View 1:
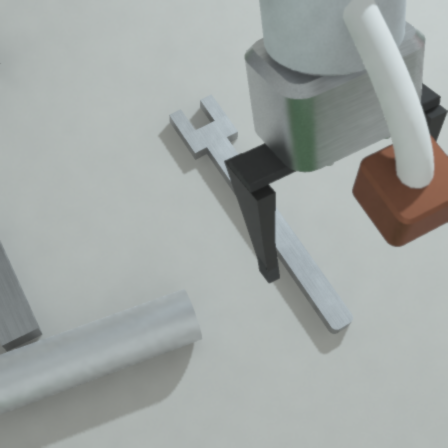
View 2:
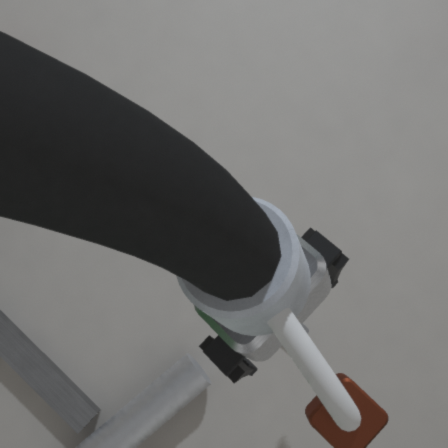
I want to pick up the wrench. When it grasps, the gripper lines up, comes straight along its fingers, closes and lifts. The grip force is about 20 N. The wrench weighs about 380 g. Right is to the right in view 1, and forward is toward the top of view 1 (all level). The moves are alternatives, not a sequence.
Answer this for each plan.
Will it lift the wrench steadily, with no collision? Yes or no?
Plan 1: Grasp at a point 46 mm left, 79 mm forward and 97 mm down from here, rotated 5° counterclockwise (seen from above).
Yes
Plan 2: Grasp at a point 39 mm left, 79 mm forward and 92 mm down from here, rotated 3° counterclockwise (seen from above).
Yes
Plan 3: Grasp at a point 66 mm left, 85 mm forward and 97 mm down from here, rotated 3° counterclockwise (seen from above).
Yes
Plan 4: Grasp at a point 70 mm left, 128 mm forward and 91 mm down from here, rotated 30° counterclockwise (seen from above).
No
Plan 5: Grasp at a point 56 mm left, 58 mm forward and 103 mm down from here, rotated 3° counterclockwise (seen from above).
No
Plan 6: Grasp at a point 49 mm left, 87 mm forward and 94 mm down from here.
Yes
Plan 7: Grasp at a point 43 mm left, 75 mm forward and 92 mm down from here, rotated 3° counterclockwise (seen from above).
Yes
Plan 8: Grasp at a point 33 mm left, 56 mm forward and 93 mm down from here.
Yes
